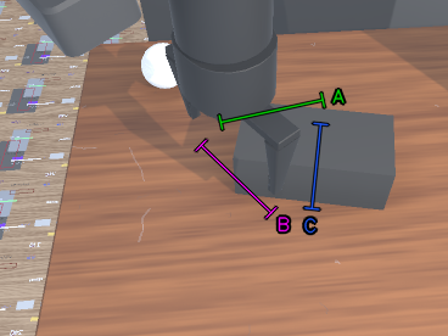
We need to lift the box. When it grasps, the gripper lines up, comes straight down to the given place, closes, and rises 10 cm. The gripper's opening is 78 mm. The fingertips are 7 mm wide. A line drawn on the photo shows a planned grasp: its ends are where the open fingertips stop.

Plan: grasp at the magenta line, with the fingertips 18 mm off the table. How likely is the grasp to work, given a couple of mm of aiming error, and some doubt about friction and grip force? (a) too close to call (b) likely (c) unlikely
c
